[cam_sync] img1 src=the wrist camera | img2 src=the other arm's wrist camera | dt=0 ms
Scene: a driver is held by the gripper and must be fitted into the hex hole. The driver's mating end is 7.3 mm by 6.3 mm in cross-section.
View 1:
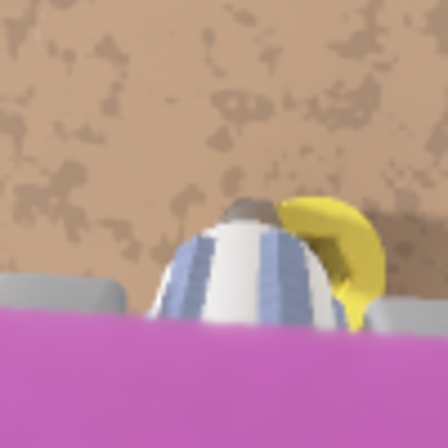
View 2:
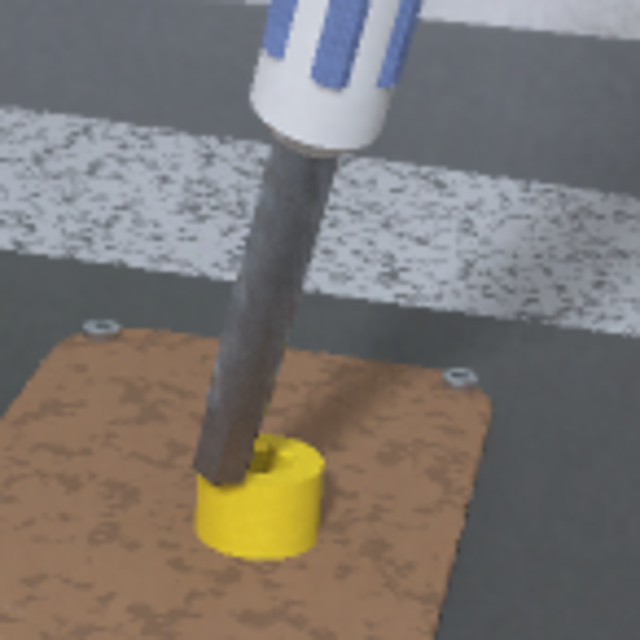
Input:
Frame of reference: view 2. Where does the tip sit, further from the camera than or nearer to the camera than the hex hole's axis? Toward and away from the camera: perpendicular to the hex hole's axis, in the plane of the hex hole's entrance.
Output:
nearer

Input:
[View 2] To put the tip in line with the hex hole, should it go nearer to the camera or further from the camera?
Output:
further

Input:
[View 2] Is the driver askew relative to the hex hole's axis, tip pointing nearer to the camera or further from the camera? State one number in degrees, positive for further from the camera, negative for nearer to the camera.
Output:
14

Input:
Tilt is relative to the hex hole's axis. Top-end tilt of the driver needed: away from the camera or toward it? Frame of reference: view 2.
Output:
The top end needs tilting 14° away from the camera.
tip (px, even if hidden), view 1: (250, 228)
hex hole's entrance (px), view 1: (314, 269)
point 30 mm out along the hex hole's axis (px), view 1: (397, 254)
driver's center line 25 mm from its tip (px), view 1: (248, 265)
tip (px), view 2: (219, 470)
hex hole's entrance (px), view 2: (261, 458)
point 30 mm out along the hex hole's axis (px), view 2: (276, 215)
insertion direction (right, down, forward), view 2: [-0.10, 0.83, 0.54]
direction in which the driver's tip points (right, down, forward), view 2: [-0.27, 0.66, 0.70]
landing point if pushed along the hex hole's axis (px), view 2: (219, 478)
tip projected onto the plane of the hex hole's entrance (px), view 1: (248, 229)

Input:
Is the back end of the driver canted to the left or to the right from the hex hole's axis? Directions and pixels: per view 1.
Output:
left

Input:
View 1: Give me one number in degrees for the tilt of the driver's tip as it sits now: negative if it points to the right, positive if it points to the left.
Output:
-13°
